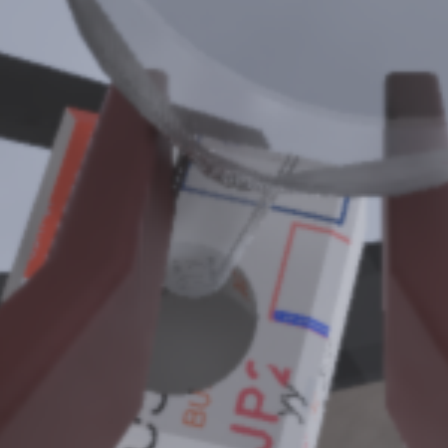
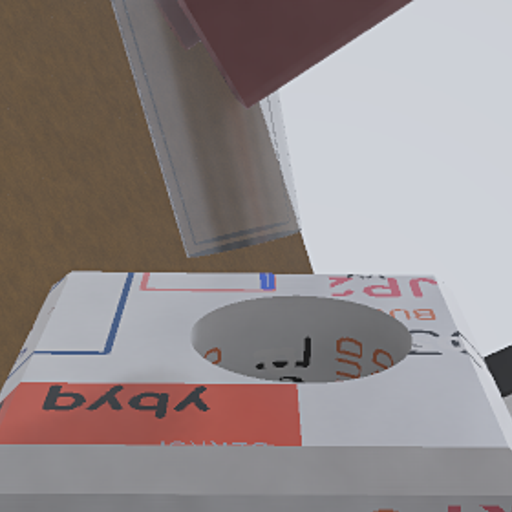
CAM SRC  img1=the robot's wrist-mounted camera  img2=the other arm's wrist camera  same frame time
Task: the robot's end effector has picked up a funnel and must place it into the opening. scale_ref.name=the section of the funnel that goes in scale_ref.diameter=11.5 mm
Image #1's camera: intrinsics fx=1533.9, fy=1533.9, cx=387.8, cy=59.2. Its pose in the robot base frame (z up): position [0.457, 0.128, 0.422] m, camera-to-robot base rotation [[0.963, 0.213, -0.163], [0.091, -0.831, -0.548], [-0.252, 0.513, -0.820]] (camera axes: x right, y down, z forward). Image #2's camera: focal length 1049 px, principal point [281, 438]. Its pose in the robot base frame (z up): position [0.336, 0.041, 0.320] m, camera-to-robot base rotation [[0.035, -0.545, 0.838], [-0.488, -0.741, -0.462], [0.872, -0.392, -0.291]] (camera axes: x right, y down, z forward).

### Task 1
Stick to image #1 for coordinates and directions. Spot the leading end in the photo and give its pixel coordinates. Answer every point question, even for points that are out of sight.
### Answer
[189, 259]

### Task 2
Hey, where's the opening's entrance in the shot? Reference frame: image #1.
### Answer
[178, 316]

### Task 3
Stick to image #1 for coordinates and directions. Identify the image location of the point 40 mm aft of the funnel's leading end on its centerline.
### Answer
[284, 48]

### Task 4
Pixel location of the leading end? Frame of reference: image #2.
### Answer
[244, 243]

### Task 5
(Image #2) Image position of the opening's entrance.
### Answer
[301, 335]

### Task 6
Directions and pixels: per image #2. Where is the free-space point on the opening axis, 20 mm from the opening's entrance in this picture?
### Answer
[308, 76]

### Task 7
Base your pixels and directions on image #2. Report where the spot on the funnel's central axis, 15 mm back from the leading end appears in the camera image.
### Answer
[197, 43]

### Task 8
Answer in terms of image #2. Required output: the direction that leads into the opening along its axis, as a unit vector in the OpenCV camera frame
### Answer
[-0.02, 0.88, 0.48]

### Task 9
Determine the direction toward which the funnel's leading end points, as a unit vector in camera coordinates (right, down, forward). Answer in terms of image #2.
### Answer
[0.22, 0.94, 0.25]

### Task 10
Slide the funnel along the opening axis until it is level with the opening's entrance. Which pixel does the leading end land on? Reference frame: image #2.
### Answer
[244, 331]

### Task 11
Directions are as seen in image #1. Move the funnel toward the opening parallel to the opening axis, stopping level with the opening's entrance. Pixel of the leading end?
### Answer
[195, 280]

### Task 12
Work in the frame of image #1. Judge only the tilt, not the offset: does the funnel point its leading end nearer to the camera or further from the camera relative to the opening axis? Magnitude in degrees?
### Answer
nearer, 5 deg

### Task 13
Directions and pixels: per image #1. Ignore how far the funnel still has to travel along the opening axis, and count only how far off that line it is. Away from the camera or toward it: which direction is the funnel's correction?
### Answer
Toward the camera.

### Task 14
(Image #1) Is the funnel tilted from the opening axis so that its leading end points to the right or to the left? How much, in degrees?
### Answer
left, 19 deg

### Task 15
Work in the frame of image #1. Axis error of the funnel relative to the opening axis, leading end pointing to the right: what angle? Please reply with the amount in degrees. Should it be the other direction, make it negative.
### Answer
-19
